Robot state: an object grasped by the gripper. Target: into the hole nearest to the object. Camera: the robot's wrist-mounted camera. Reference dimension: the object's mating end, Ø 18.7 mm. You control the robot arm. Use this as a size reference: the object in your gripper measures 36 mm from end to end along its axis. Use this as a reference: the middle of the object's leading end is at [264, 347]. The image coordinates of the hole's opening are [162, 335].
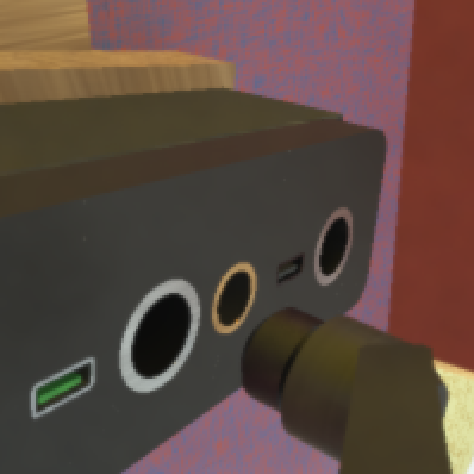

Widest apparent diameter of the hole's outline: 92 px
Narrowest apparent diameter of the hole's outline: 51 px
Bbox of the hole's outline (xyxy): [130, 293, 191, 378]
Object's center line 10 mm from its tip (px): [305, 367]
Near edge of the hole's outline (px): [136, 327]
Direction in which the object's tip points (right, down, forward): [-0.85, -0.31, 0.43]
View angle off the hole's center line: 56 degrees
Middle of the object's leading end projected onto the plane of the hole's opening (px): [152, 308]
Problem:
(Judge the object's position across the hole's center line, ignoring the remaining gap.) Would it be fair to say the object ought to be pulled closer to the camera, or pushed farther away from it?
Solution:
pushed
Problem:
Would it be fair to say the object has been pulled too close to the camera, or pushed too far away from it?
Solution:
pulled
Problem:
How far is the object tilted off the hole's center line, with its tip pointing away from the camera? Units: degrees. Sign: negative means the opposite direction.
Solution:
5
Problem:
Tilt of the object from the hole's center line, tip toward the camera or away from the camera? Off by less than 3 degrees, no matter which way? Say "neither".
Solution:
Away
